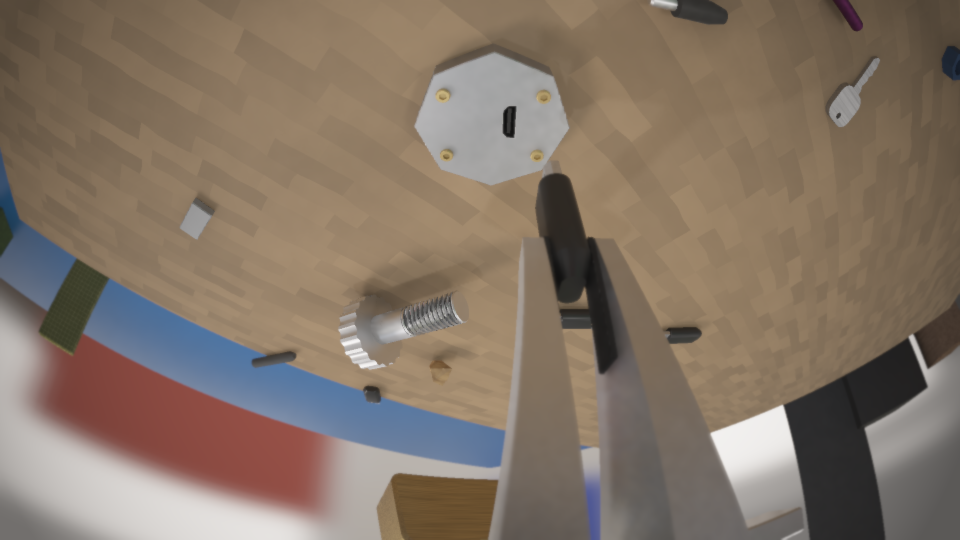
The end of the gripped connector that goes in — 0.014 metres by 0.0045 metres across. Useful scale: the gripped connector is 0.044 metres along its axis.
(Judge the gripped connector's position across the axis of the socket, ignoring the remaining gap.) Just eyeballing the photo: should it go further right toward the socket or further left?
It should go further left.
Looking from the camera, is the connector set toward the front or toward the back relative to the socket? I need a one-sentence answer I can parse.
It is set toward the back.
